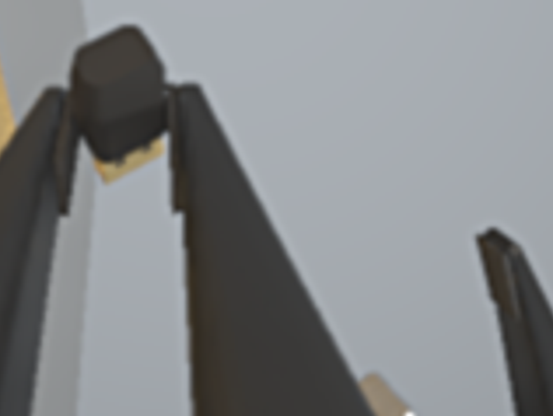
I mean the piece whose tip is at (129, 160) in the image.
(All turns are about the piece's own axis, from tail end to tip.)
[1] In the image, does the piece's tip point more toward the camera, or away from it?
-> Away
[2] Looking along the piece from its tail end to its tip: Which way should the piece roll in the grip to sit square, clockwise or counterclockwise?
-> Clockwise
